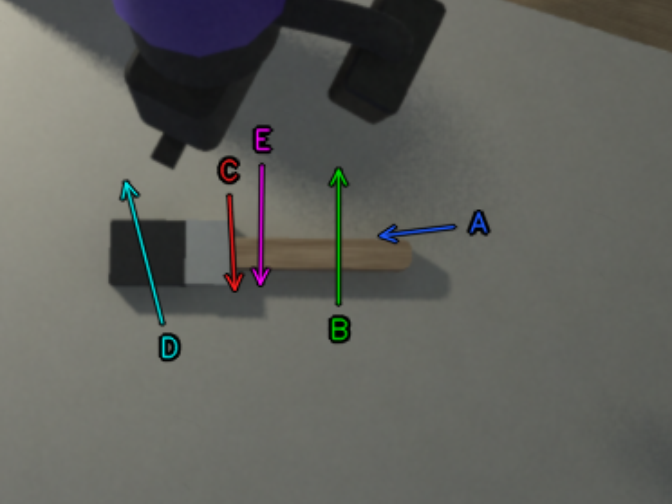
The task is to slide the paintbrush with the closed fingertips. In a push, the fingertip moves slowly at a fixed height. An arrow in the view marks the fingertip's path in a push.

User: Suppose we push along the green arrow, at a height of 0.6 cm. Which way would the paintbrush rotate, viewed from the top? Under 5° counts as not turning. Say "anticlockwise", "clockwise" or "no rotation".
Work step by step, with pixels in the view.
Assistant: The push goes from (338, 303) to (338, 170).
In the view, it goes mostly up.
The center of mass is at (236, 254).
The push's line passes right of the center of mass.
Pushing up, right of the center of mass, turns it counterclockwise.
Answer: anticlockwise
